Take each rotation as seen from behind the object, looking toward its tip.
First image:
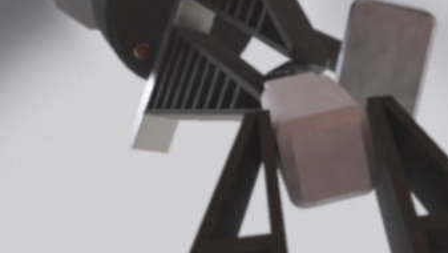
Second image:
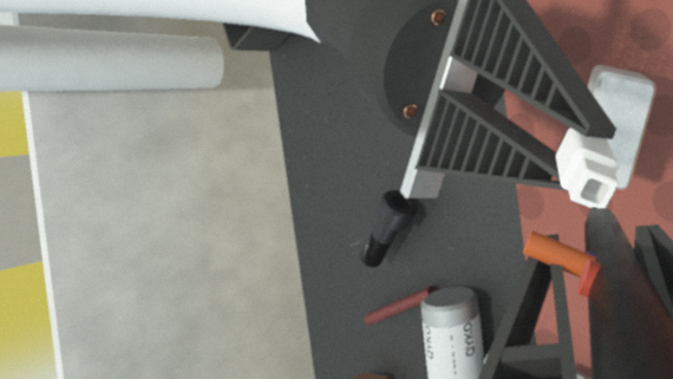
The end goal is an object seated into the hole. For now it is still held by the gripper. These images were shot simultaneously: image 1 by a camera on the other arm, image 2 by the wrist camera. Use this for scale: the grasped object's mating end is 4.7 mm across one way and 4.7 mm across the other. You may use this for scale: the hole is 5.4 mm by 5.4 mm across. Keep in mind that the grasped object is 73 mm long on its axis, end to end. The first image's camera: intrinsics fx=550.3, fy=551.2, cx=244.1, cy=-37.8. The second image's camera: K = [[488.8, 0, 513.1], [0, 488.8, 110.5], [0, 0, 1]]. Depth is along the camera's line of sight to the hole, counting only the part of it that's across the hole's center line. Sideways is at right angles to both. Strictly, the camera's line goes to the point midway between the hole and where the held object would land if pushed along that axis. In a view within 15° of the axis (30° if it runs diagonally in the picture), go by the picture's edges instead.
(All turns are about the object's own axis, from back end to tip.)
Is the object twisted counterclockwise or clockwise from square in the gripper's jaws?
clockwise

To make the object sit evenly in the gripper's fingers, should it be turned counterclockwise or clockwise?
counterclockwise

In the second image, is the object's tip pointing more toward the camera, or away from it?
away
